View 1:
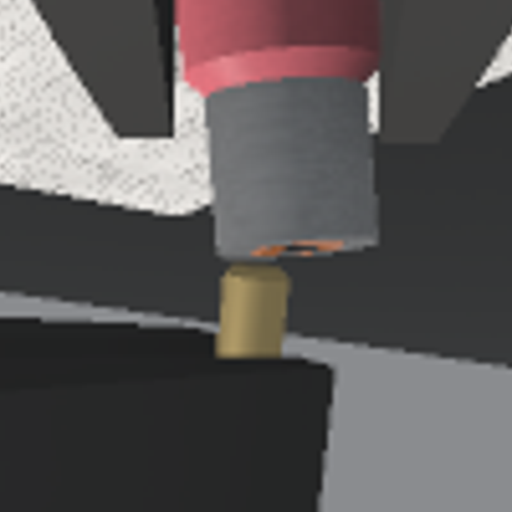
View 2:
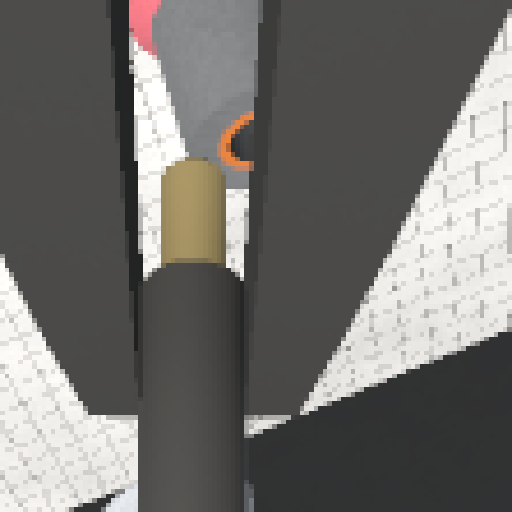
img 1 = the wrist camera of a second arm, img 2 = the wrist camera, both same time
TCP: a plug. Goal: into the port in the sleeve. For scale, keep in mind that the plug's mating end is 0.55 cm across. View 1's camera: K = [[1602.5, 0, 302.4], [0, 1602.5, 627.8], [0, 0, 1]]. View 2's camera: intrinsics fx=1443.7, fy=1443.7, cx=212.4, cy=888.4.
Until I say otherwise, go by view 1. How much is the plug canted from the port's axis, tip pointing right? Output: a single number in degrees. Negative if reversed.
11
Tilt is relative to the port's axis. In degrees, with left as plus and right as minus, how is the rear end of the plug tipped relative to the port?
+11°
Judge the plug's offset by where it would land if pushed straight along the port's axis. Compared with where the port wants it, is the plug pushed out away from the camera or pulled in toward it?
Pushed out
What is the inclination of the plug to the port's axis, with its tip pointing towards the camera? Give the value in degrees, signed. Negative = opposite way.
11
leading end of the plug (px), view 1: (257, 266)
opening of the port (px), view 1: (297, 248)
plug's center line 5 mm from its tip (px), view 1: (252, 325)
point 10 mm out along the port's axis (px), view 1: (308, 374)
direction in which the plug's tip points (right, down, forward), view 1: [0.11, -0.94, -0.33]
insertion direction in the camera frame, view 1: [-0.08, -0.99, -0.14]
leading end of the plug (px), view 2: (193, 171)
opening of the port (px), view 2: (261, 138)
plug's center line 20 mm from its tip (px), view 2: (192, 390)
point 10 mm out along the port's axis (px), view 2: (293, 242)
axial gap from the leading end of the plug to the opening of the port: 0.7 mm
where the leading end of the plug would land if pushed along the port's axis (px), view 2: (191, 164)
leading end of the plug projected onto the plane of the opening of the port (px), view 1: (257, 257)
